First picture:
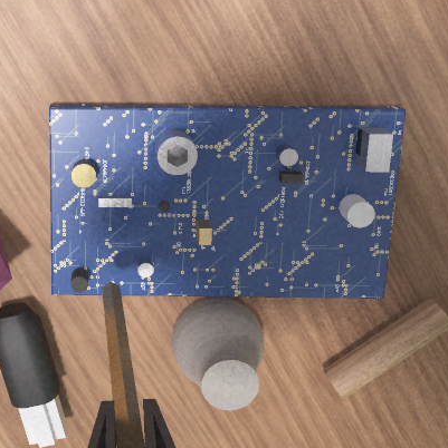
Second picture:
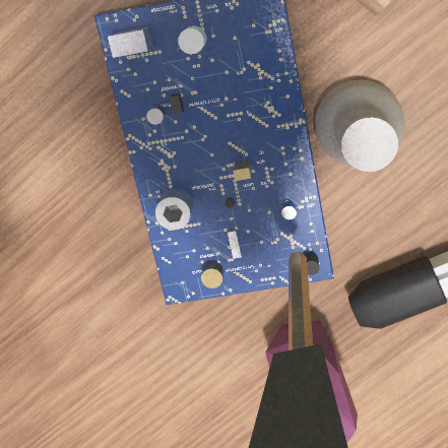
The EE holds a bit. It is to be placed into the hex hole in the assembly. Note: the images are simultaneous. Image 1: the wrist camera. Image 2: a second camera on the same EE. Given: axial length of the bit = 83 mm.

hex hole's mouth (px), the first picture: [177, 156]
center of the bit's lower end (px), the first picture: [111, 290]
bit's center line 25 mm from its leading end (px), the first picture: [117, 338]
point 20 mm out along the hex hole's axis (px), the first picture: [185, 177]
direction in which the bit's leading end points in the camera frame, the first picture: [-0.03, -0.24, 0.97]
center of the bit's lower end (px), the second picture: [297, 259]
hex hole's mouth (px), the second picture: [172, 213]
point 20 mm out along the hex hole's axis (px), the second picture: [160, 242]
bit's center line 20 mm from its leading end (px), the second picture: [298, 291]
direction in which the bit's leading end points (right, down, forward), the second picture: [0.03, -0.19, 0.98]
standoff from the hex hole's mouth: 8.3 mm
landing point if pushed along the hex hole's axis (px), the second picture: [296, 246]
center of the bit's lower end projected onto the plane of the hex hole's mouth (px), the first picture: [110, 277]

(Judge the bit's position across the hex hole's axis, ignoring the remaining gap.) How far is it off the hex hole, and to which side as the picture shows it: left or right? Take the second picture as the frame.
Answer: 40.0 mm to the right

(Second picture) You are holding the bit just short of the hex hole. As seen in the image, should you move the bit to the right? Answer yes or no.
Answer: No

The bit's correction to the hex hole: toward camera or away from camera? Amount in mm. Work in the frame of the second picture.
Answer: Toward camera, 4.5 mm.

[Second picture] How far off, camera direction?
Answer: 4.5 mm too far from the camera.

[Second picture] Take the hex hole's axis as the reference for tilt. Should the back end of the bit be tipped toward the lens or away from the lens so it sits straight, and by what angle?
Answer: Away from the lens, 3°

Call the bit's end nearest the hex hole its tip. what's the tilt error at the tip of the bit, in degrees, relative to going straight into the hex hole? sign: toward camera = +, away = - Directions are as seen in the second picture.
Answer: -3°

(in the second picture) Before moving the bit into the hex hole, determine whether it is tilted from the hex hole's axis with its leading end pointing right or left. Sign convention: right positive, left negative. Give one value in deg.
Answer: 1

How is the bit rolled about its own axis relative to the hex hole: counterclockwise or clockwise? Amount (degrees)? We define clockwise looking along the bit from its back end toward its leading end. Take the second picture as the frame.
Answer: 4 degrees counterclockwise

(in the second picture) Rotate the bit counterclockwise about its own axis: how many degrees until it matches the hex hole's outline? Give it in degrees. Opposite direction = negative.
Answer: -4
